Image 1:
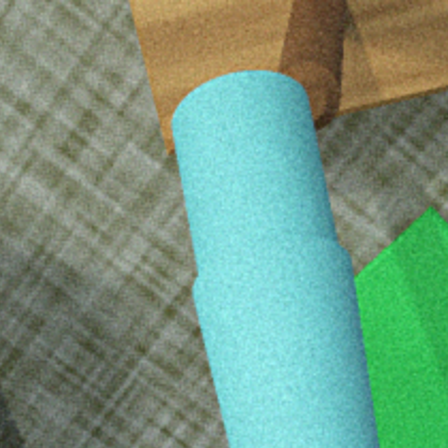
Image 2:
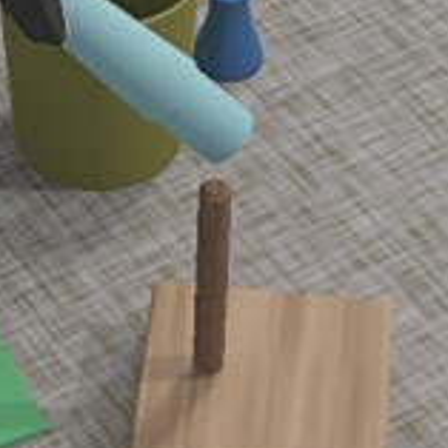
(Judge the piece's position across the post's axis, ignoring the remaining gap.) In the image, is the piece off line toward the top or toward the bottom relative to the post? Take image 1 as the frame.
Toward the top

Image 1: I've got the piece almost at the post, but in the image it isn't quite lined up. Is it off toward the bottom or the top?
top

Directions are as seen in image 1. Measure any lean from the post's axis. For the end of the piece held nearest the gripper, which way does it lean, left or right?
right

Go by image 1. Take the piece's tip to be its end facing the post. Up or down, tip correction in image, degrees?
Down 42°

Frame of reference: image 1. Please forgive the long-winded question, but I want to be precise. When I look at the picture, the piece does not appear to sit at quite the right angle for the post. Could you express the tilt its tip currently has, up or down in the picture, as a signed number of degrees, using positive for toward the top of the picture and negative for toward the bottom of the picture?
+42°

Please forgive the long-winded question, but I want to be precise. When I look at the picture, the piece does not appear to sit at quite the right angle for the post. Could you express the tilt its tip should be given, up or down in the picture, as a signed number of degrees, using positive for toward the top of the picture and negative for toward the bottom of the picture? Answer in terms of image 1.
-42°

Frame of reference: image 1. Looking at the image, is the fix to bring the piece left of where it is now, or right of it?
The fix is to bring it right.

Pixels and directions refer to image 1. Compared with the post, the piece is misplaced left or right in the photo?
Left
